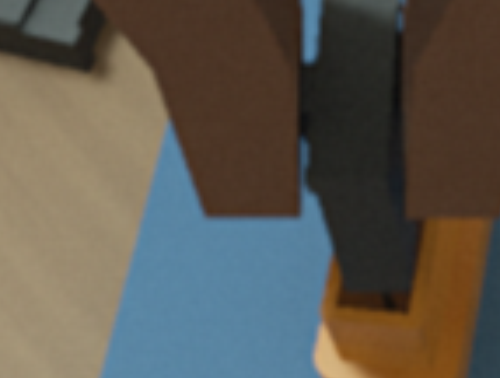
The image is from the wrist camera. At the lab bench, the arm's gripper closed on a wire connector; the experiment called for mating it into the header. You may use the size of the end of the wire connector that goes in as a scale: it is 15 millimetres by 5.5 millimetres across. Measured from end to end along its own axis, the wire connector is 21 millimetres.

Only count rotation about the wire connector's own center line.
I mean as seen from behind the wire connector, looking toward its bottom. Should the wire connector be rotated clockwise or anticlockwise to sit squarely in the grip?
anticlockwise

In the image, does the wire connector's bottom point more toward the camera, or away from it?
away
